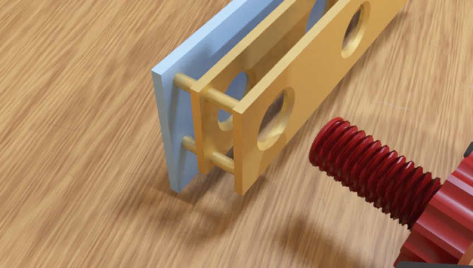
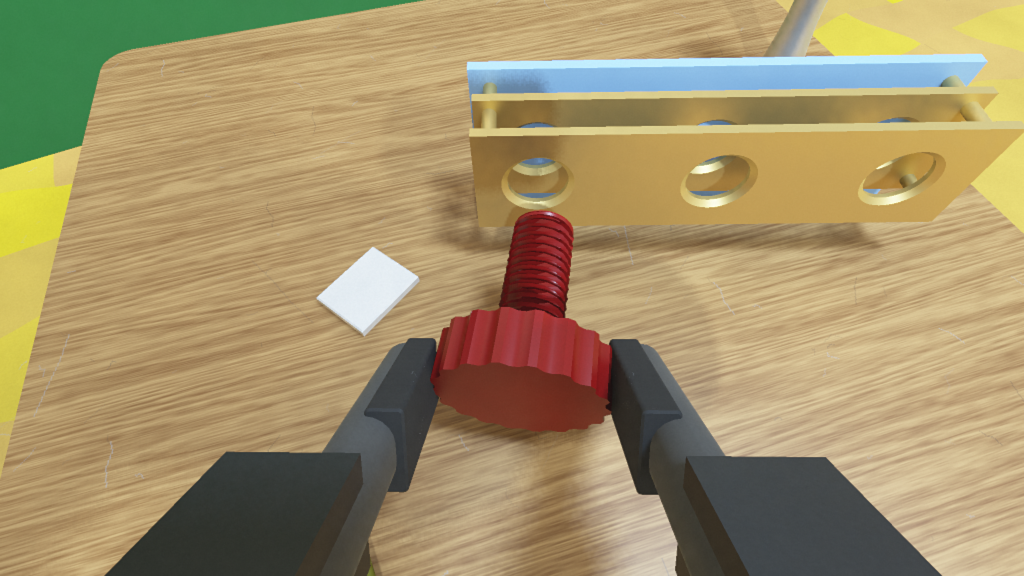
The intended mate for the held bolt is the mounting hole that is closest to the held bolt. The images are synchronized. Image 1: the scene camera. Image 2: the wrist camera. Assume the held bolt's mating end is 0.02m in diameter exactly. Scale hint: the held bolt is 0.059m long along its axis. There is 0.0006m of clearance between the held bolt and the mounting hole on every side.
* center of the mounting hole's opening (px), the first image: (276, 119)
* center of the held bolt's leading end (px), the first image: (325, 139)
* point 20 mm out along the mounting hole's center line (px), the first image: (325, 142)
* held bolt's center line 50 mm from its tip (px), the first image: (454, 223)
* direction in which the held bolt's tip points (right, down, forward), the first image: [-0.72, -0.51, 0.47]
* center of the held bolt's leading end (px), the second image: (544, 228)
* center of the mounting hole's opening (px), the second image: (538, 184)
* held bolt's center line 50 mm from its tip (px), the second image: (523, 371)
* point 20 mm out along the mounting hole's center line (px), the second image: (539, 230)
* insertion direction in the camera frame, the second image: [0.00, -0.84, 0.54]
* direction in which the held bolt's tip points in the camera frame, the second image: [0.15, -0.84, 0.53]
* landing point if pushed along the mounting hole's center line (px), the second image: (542, 185)
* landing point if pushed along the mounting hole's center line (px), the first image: (278, 117)
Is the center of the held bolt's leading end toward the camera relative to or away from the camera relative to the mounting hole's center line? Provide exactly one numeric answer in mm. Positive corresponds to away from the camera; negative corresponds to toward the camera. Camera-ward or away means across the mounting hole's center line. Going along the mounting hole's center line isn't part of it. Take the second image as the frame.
0.6
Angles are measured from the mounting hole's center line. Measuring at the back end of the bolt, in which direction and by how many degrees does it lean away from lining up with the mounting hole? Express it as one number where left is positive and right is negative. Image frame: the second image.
+8.5°
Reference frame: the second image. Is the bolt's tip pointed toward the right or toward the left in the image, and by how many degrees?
Toward the right, 8.5°
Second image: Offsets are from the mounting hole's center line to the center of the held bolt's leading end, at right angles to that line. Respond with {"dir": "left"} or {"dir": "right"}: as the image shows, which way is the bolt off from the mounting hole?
{"dir": "right"}
